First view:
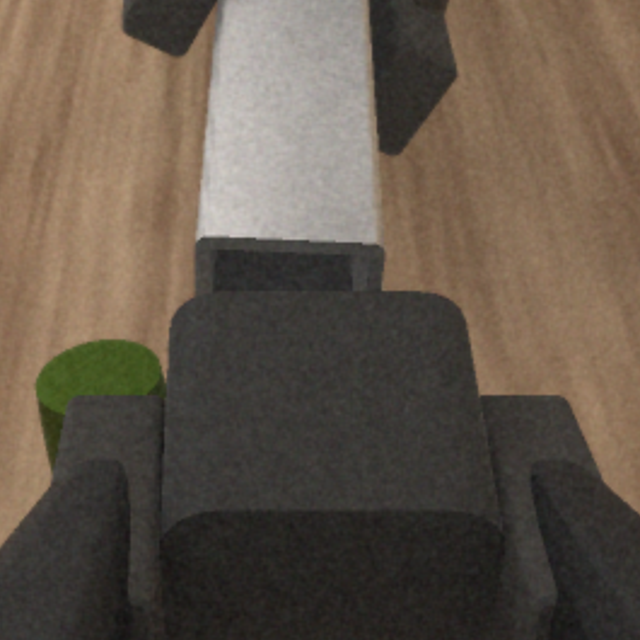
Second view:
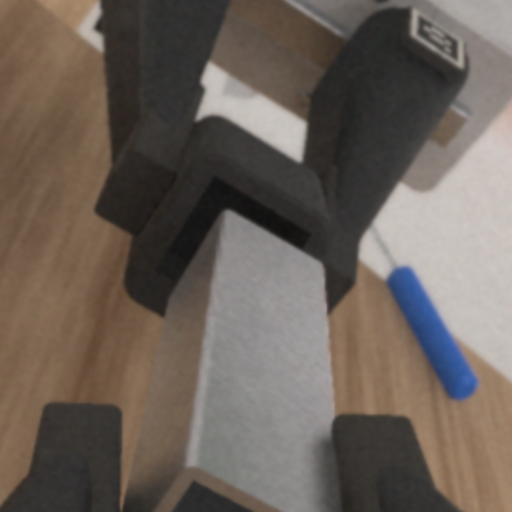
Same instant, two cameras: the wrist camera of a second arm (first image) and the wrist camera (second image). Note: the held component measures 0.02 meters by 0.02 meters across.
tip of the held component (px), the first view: (285, 315)
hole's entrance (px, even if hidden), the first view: (312, 392)
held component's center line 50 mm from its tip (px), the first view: (289, 81)
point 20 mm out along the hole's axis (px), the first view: (305, 270)
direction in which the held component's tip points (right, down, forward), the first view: [-0.04, 0.69, -0.72]
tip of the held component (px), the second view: (245, 285)
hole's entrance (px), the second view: (232, 252)
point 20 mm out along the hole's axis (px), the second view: (233, 294)
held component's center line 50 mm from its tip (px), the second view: (233, 425)
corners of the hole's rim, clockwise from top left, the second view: (214, 175), (312, 234), (249, 324), (154, 270)
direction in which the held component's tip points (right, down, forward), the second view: [0.09, -0.50, 0.86]
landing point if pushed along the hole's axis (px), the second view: (243, 259)
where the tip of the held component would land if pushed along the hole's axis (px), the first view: (288, 393)

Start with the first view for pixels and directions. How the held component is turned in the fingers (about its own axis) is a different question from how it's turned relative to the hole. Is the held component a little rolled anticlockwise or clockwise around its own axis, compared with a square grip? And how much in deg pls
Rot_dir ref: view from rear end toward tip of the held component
clockwise, 27 degrees

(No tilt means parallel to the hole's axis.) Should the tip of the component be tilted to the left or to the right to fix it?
The tip should be tilted to the right.

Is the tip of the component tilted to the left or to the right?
The tip is tilted to the left.

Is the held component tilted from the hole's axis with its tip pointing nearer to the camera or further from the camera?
nearer

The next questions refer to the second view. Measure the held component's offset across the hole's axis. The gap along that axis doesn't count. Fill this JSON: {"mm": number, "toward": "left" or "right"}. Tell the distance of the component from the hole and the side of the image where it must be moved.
{"mm": 1.9, "toward": "left"}
